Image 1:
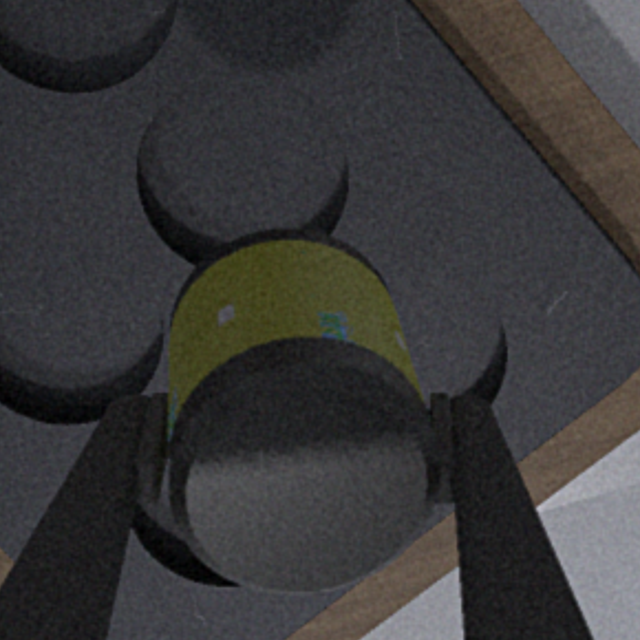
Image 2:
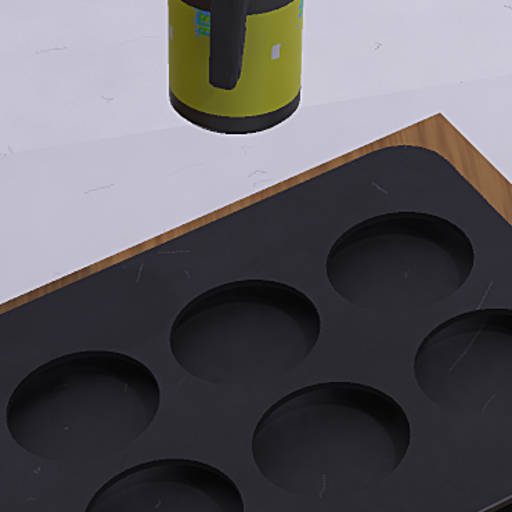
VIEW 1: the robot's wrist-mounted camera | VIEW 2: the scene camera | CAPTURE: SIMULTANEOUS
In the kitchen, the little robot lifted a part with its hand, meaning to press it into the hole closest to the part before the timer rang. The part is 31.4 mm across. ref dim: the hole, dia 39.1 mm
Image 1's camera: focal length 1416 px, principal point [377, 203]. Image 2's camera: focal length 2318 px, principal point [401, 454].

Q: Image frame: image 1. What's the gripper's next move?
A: Swing the part's tail end 9° left and 5° closer to the camera, pivoting on its leading end. Move the part 12.1 mm left. Then guide it straight in.
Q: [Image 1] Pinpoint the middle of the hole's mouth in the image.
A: [242, 177]
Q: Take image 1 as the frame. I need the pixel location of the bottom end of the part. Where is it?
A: [282, 324]
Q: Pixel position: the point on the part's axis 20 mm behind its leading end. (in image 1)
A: [293, 397]
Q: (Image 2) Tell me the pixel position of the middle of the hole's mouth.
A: [244, 331]
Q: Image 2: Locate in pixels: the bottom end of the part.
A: [234, 103]
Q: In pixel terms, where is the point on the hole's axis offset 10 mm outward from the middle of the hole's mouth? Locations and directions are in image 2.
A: [239, 302]
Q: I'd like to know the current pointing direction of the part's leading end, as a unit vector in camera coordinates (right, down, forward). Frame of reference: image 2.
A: [-0.06, 0.76, 0.65]
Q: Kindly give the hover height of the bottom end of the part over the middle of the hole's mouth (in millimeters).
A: 65.2
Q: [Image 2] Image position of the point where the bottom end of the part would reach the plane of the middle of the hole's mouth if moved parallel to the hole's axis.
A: [269, 301]
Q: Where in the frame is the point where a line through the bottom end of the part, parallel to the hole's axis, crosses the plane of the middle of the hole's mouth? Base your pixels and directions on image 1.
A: [305, 198]
